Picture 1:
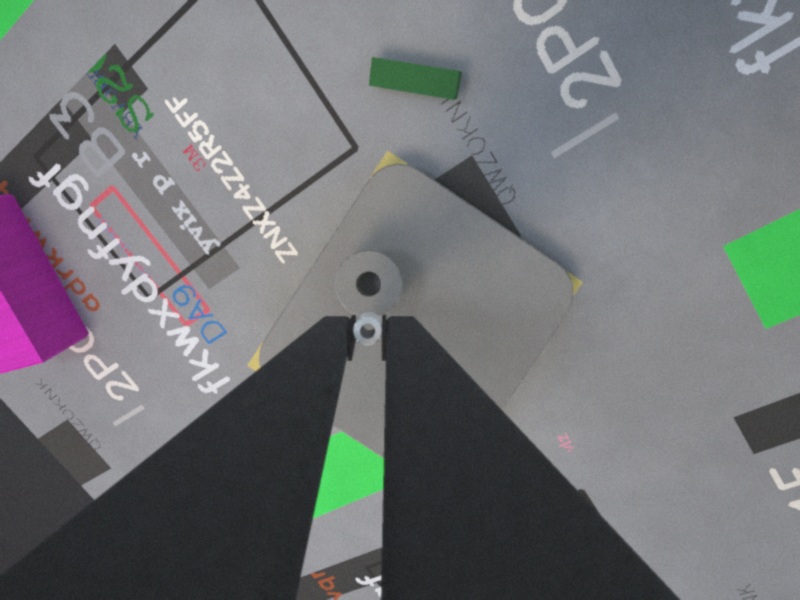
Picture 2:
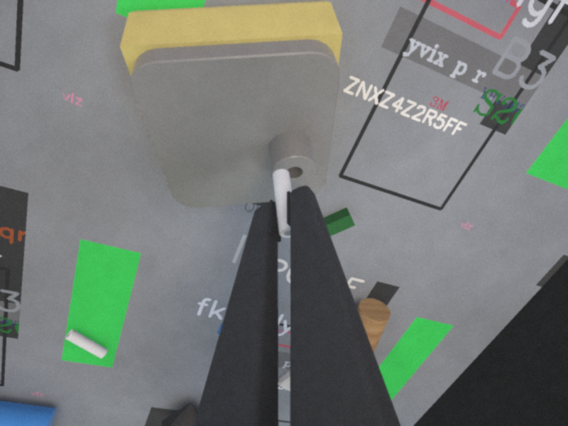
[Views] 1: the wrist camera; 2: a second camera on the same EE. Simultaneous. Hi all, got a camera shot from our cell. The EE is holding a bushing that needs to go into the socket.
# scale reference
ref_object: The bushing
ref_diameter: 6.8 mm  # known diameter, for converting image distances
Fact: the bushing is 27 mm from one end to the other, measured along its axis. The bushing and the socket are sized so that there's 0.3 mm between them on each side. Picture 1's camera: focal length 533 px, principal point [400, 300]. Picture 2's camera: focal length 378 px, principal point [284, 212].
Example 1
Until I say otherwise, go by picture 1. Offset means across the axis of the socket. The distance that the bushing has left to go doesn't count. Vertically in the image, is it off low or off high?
Low
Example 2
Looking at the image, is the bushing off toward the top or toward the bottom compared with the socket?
It's off toward the bottom of the image.
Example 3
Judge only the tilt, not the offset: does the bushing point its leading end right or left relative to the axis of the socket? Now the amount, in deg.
left, 1°
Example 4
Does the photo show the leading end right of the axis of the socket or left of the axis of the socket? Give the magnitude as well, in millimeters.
right, 0.5 mm
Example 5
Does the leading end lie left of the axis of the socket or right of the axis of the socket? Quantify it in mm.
right, 0.5 mm
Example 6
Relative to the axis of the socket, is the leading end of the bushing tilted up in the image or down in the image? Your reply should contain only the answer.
down
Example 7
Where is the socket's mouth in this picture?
[368, 283]
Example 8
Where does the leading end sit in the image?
[369, 323]
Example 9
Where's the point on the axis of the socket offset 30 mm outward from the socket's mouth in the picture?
[363, 286]
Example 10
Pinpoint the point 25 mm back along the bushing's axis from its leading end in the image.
[367, 330]
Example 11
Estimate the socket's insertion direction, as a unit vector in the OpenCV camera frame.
[-0.02, -0.05, 1.00]
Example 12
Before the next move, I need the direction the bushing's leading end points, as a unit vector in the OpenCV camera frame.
[-0.04, -0.02, 1.00]
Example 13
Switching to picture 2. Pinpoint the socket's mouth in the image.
[294, 173]
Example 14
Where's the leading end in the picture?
[280, 174]
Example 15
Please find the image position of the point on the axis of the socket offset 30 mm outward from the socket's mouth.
[303, 230]
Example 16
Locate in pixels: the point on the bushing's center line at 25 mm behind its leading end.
[287, 227]
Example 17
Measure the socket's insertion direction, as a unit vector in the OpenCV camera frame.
[-0.11, -0.81, 0.58]
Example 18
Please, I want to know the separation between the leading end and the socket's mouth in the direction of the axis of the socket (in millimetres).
8.3 mm
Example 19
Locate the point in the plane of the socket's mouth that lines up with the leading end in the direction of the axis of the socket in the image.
[278, 159]
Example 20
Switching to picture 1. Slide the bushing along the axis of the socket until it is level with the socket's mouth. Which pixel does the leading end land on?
[370, 321]
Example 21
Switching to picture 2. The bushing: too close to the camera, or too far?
Too close
